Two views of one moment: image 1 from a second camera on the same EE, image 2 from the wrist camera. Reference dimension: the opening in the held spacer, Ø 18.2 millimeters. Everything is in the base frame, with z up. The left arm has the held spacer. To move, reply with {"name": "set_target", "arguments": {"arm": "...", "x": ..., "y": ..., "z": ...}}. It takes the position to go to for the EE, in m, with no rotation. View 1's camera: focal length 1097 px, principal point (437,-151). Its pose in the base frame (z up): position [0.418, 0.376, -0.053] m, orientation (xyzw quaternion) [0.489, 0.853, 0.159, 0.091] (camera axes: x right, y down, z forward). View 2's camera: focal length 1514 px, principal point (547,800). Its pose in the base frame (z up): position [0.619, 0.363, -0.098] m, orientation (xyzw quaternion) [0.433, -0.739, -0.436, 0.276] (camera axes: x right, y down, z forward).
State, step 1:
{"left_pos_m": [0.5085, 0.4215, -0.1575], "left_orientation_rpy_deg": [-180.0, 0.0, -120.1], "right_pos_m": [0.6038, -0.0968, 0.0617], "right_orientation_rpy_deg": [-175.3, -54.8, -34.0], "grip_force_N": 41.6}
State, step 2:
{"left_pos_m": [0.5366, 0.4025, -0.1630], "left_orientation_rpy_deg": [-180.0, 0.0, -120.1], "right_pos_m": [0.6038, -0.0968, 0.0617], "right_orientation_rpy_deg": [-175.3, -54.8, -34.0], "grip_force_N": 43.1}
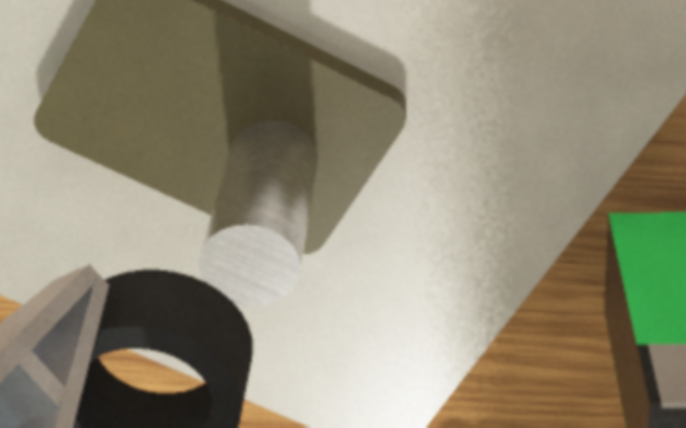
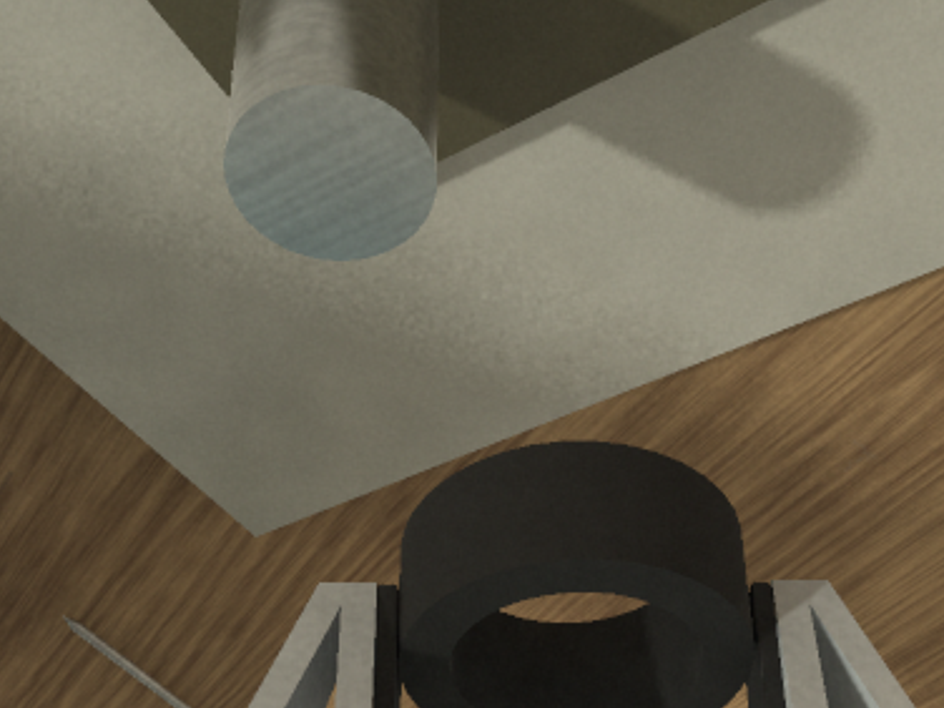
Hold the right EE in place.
{"name": "set_target", "arguments": {"arm": "right", "x": 0.6038, "y": -0.0968, "z": 0.0617}}

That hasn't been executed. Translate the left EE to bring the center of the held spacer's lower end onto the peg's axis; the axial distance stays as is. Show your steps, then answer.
Now at [0.5366, 0.4025, -0.1630]
Move by [0.0132, 0.0139, 0.0000]
x: 0.5366 + 0.0132 = 0.5498
y: 0.4025 + 0.0139 = 0.4164
z: -0.1630 + 0.0000 = -0.1630
Answer: {"name": "set_target", "arguments": {"arm": "left", "x": 0.5498, "y": 0.4164, "z": -0.1630}}
